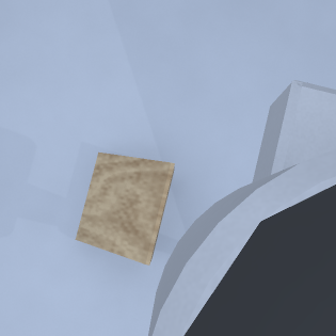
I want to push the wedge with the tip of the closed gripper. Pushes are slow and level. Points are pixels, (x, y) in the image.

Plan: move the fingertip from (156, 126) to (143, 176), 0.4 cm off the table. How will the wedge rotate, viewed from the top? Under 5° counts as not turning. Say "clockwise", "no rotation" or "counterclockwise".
no rotation
